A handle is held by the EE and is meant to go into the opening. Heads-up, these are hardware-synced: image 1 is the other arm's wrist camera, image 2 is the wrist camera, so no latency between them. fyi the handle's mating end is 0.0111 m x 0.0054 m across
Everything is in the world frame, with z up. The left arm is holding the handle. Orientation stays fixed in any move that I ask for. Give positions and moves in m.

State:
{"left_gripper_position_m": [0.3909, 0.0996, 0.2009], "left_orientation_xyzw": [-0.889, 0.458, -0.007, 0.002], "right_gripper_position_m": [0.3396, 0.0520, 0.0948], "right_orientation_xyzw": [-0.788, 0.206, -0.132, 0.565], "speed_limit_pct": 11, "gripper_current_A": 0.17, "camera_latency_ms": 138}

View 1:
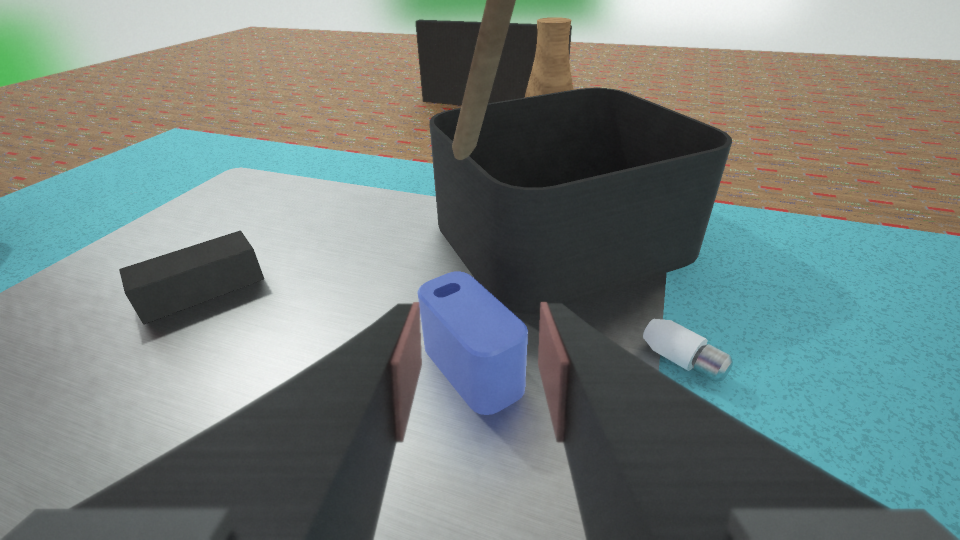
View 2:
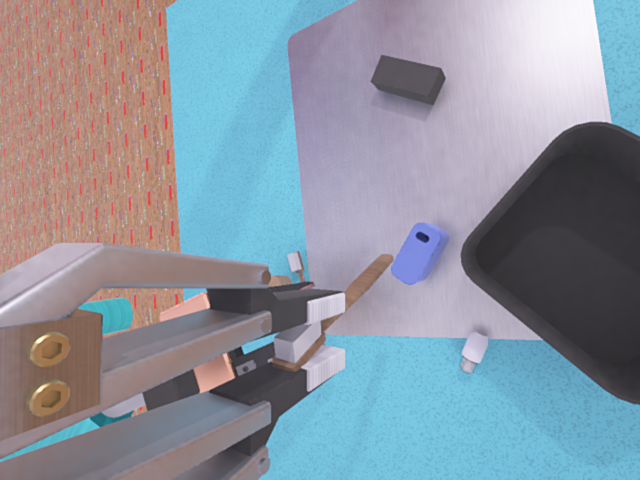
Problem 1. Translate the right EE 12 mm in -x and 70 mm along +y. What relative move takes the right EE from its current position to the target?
[-0.0120, 0.0700, 0.0000]
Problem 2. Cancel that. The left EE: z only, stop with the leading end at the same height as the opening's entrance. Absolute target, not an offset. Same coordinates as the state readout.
[0.3909, 0.0996, 0.1311]
